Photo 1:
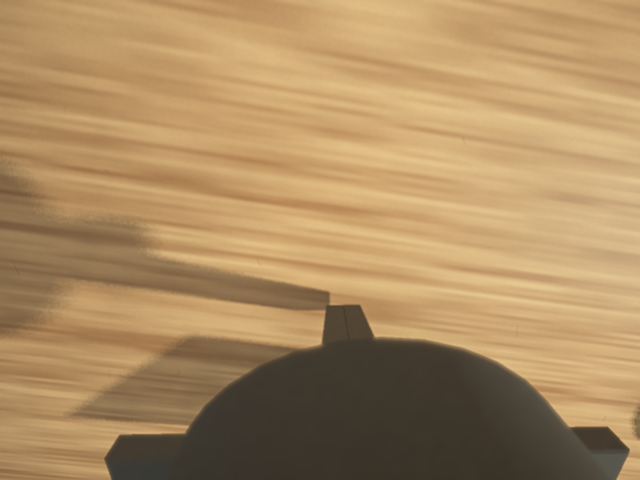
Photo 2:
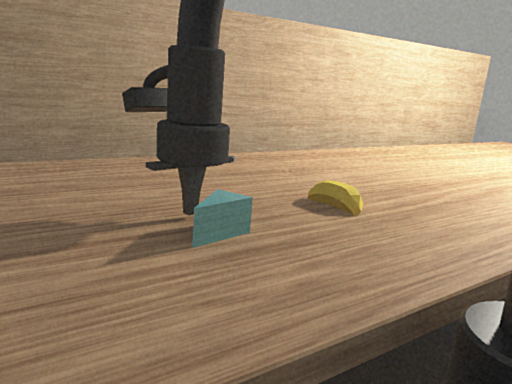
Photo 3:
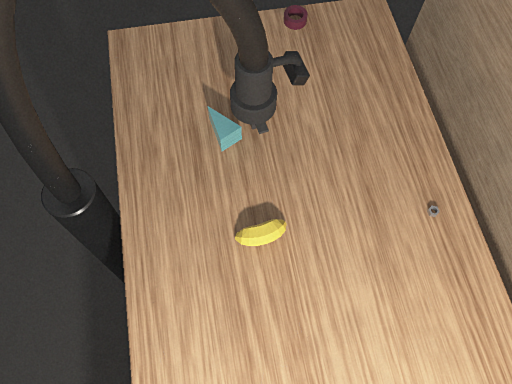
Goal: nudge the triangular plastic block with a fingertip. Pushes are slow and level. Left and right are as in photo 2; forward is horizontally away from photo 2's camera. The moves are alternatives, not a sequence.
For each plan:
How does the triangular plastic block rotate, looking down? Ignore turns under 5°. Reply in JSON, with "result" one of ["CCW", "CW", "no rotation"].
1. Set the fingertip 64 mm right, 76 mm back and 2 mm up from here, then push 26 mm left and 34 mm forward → {"result": "no rotation"}
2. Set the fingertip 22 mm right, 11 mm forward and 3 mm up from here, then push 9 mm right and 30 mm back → {"result": "no rotation"}
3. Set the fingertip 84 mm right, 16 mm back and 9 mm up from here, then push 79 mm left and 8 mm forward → {"result": "CCW"}
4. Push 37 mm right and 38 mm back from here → {"result": "CW"}
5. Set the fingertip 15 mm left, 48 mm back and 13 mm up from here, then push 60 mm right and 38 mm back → {"result": "CCW"}
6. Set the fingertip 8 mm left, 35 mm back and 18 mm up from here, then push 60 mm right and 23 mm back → {"result": "CCW"}
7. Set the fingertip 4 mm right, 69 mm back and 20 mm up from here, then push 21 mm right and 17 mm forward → {"result": "CCW"}
